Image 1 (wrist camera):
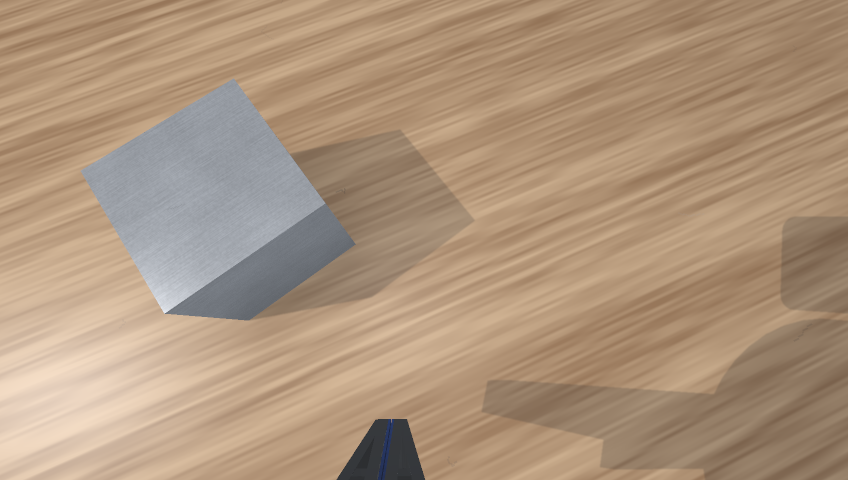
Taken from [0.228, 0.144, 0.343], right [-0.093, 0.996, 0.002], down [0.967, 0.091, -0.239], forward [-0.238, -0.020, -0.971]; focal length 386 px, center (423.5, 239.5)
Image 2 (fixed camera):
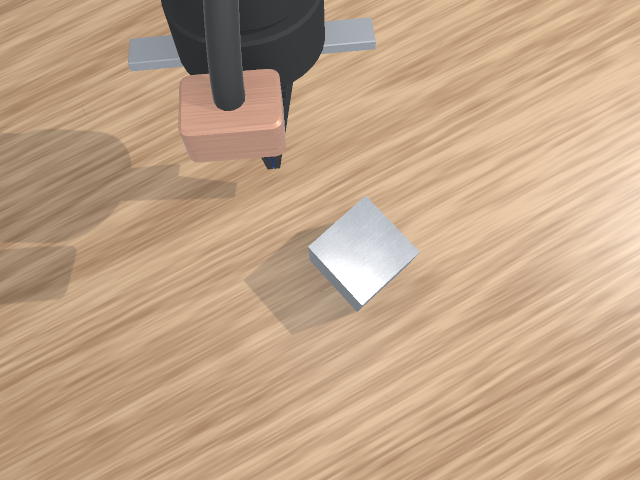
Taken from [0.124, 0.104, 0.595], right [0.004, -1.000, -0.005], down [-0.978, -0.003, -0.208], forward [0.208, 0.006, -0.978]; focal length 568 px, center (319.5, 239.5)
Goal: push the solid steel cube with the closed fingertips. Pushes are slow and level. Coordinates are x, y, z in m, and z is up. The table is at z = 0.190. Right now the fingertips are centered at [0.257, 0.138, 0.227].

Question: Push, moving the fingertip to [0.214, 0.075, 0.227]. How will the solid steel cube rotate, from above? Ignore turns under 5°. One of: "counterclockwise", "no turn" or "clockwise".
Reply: clockwise
